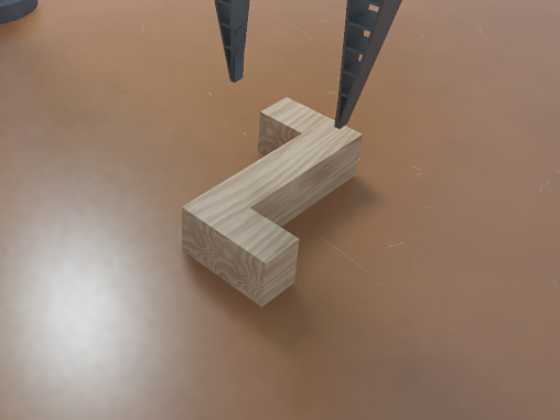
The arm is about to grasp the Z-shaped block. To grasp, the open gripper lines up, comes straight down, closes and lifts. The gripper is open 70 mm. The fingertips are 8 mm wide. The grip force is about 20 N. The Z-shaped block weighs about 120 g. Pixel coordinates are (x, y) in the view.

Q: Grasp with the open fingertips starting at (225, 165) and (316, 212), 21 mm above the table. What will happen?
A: It's held firmly, and lifts cleanly.
